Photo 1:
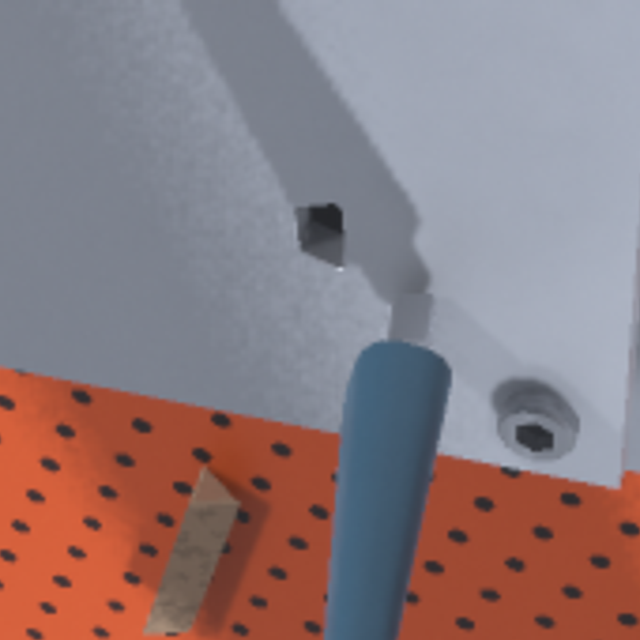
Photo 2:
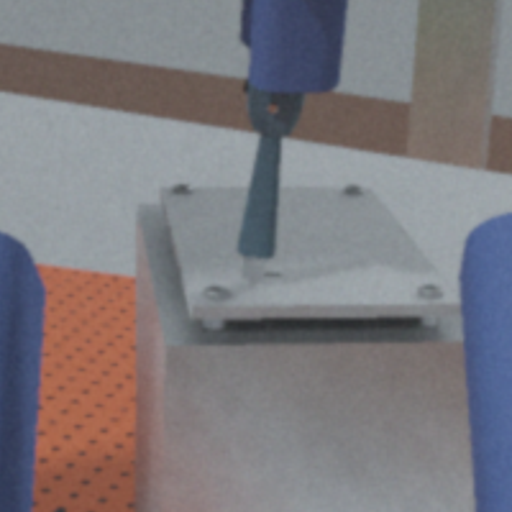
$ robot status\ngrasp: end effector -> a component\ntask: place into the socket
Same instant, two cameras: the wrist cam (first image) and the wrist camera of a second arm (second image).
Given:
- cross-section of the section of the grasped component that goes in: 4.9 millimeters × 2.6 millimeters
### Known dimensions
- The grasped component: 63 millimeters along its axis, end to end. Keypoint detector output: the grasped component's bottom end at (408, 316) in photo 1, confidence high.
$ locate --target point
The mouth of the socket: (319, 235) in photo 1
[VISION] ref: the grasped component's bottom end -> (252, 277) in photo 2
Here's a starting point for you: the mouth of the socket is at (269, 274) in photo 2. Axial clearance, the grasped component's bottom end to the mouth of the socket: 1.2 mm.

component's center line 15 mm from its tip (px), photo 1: (381, 501)
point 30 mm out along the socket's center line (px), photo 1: (171, 630)
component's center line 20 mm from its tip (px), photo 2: (264, 190)
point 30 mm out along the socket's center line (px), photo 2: (275, 135)
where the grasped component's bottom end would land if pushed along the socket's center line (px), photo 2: (252, 282)
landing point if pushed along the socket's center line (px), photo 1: (413, 302)

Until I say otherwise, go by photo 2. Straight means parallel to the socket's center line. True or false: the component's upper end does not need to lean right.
true

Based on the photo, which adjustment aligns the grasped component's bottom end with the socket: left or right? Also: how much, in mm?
3.4 mm right

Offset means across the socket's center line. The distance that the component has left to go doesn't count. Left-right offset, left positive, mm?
3.4 mm

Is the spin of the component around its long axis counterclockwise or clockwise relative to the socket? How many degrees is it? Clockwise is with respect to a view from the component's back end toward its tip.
15.5° clockwise

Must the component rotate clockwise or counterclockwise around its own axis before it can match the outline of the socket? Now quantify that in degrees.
15.5° counterclockwise

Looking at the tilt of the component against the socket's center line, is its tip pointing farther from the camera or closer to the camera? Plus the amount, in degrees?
8.7° farther

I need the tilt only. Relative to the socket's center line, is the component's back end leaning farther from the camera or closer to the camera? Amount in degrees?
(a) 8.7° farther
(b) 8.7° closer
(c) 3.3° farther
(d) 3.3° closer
b

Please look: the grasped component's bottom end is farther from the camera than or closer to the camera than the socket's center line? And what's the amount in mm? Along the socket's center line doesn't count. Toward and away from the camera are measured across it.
6.4 mm closer

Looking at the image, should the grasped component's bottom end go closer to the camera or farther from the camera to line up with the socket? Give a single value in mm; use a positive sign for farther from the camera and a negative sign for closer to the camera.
6.4

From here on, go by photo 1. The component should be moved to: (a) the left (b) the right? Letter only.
a

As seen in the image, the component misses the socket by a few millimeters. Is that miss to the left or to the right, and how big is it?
To the right, 6.8 mm
